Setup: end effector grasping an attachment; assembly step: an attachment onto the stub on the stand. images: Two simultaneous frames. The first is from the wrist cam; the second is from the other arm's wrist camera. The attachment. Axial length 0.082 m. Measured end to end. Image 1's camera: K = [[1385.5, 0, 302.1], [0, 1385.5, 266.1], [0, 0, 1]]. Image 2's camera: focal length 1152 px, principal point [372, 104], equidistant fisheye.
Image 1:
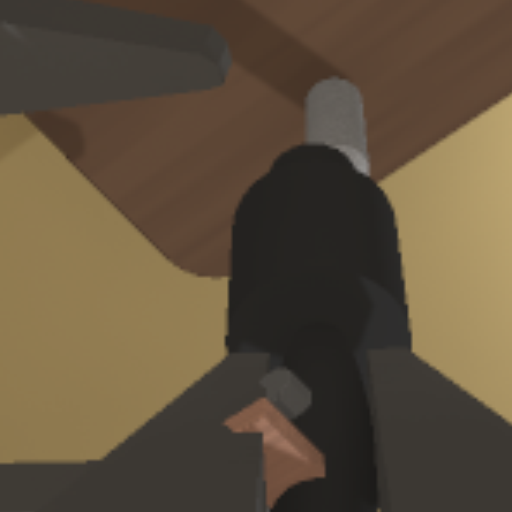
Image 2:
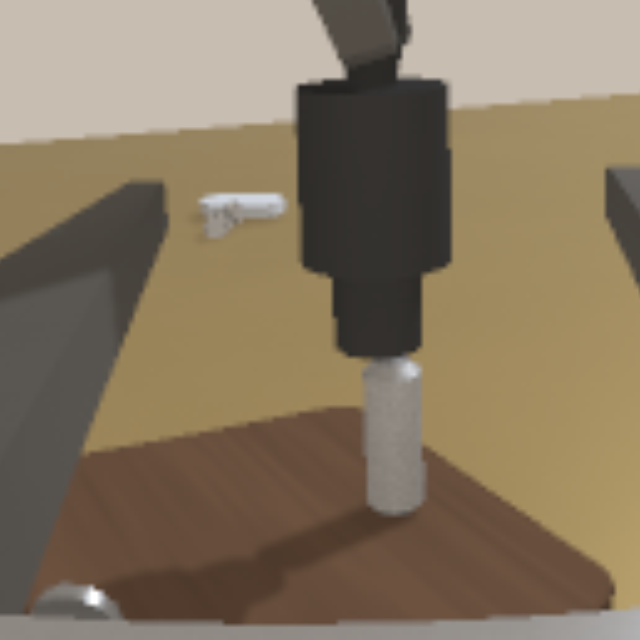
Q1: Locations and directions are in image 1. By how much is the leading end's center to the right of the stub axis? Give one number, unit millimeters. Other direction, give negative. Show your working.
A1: Leading end at [312, 183], stub at [338, 178]
Gap along the axis ≈ 3.7 mm
Pushed straight on, it lands at [312, 170]
Its miss has a component of 26.1 px to the left
Scale that way ≈ 6.92 px/mm
Offset = 26.1 / 6.92 = 3.8 mm
Answer: -3.8
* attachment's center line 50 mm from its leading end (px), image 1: [320, 403]
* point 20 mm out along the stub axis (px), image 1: [343, 252]
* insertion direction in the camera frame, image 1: [-0.01, -0.54, 0.84]
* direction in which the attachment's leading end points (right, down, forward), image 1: [-0.01, -0.54, 0.84]
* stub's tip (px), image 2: [392, 359]
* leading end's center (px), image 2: [378, 345]
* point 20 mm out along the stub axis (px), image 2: [388, 233]
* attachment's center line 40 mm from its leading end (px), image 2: [371, 78]
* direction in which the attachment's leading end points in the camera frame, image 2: [0.03, 0.99, 0.13]
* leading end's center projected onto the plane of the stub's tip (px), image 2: [379, 368]
